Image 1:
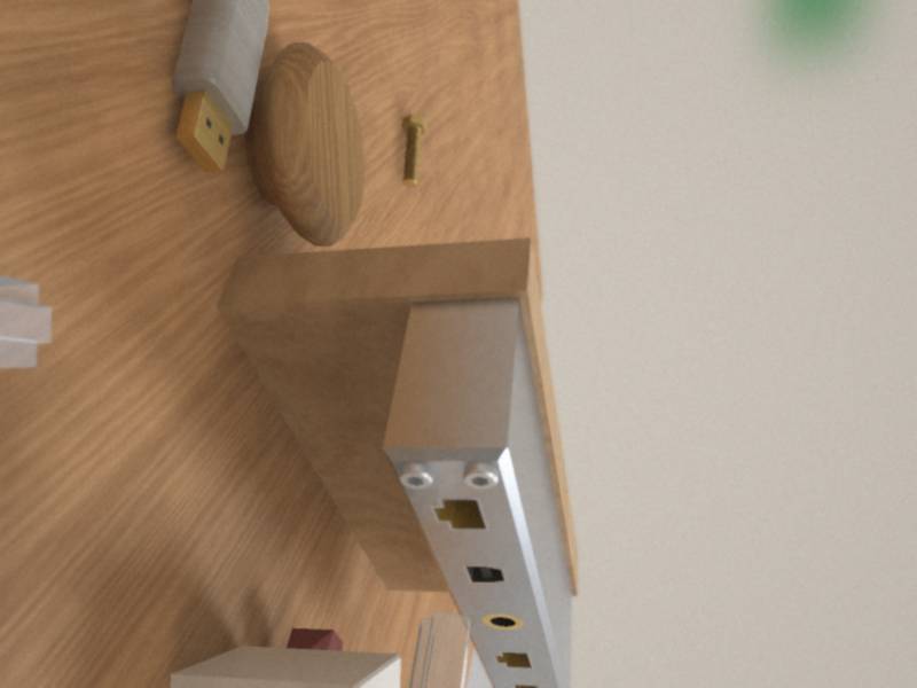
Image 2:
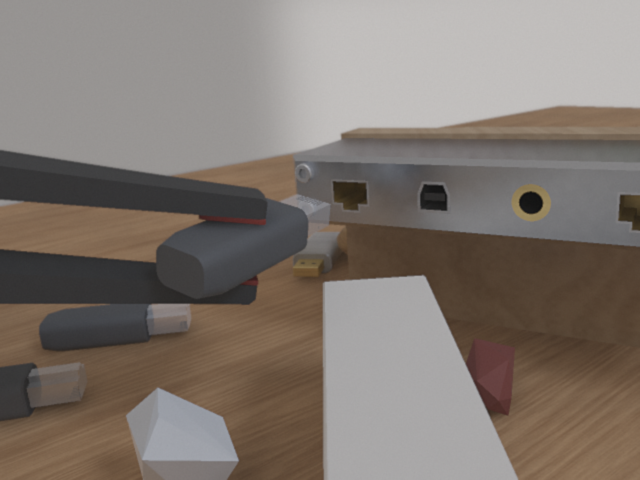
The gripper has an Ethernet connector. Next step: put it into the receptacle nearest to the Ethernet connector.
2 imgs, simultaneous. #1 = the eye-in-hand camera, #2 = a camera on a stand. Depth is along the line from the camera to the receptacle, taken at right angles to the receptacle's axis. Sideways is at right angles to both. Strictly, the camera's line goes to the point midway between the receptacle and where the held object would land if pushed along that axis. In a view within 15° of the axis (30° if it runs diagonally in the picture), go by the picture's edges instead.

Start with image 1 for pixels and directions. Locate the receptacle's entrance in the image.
[464, 514]
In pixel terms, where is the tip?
[451, 626]
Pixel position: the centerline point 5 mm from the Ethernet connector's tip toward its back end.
[447, 654]
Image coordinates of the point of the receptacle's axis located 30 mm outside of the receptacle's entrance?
[446, 669]
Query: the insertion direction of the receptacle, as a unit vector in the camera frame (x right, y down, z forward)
[0.11, -0.76, 0.64]
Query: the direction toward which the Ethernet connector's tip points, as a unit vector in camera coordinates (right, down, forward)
[0.14, -0.72, 0.68]
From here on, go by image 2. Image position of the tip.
[313, 209]
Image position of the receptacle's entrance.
[349, 192]
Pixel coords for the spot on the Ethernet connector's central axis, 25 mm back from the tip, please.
[259, 234]
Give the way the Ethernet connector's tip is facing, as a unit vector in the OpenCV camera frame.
[0.55, -0.30, 0.78]
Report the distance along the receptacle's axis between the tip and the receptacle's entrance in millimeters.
23 mm
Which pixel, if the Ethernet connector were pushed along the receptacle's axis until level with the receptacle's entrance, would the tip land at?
[349, 192]
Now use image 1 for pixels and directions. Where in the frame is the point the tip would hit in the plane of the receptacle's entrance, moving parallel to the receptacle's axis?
[464, 513]
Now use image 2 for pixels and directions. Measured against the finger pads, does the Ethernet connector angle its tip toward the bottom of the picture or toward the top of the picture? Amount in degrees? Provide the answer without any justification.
8 degrees up
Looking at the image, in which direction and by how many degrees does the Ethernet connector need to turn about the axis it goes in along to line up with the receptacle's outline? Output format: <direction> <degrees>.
counterclockwise 10
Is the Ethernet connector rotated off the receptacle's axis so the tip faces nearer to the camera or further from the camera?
Nearer
